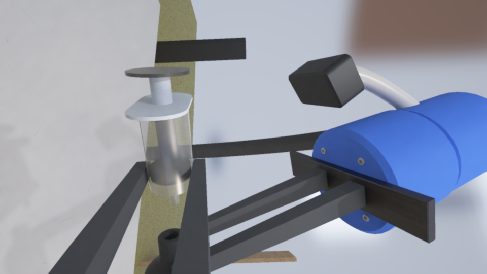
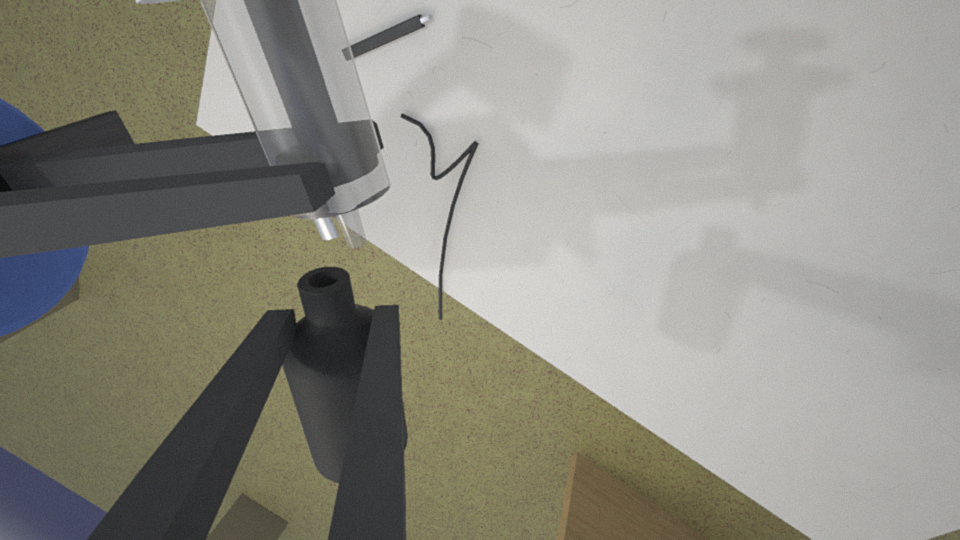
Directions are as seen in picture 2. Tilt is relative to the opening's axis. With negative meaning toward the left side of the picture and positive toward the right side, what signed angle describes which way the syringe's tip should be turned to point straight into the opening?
-8°

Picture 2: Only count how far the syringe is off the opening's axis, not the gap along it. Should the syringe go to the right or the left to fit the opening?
It should go to the left.

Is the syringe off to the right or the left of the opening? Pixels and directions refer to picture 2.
It's off to the right.

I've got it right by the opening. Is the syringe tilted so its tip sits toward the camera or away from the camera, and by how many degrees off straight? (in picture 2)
Tip toward the camera, 4°

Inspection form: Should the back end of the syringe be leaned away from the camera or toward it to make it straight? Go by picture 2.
The back end should be leaned 4° toward the camera.

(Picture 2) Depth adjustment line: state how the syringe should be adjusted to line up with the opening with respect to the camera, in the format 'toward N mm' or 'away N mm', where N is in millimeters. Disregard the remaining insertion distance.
away 6.9 mm

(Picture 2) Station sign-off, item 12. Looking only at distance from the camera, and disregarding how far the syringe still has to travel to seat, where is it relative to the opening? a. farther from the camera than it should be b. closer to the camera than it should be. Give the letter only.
b

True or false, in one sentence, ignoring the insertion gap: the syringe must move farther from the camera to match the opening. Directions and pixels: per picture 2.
True, it must move farther from the camera.
